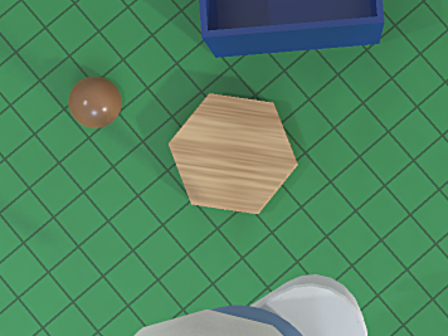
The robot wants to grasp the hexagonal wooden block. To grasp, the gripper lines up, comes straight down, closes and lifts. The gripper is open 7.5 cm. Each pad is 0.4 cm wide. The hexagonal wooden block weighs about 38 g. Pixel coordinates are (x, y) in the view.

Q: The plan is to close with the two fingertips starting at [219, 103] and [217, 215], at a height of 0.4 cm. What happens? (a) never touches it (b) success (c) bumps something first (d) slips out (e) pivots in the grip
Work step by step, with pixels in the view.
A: Way in: a finger hits the hexagonal wooden block at [214, 100].
Answer: c
